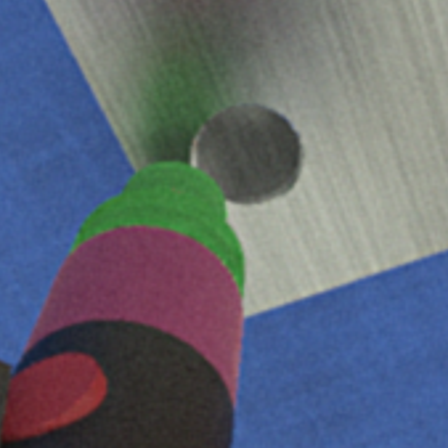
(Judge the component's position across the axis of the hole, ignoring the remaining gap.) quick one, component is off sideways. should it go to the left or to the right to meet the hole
to the right
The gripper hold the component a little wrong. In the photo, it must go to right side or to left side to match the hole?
Right side
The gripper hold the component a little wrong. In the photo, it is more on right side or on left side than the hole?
Left side
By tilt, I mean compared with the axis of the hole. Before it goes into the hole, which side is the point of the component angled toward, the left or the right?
It's angled toward the right.
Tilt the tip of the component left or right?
Left
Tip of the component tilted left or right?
Right
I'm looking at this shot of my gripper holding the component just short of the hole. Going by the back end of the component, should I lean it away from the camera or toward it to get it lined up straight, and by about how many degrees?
Away from the camera, 2°
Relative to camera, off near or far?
Far
